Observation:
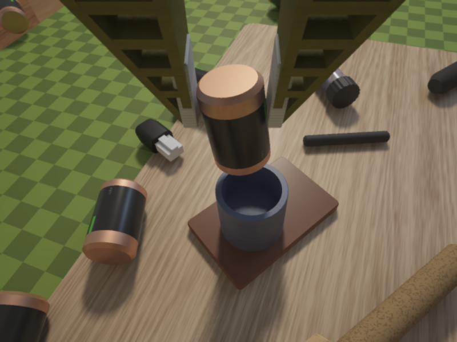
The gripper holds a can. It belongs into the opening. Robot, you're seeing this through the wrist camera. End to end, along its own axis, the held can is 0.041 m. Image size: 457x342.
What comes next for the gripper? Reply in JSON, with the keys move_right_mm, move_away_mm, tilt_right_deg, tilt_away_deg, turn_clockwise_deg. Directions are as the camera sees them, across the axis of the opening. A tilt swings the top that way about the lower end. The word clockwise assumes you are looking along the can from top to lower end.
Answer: {"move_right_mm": 3.7, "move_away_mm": -10.0, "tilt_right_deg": 6, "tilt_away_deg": -5, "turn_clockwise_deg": 0}
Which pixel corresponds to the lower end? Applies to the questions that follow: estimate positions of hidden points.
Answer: (242, 157)
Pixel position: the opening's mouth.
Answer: (251, 188)
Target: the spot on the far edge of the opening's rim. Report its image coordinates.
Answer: (250, 165)
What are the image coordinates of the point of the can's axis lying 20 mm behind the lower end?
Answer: (236, 123)
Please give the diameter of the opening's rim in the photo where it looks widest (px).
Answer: 61
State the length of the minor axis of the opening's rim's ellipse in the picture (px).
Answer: 50
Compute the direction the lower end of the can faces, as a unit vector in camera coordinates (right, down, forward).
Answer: [0.16, 0.67, 0.72]
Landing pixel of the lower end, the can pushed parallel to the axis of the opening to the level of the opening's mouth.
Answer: (243, 171)
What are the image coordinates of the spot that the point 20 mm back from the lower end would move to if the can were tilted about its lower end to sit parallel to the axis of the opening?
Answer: (241, 125)
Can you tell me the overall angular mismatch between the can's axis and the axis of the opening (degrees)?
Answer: 8
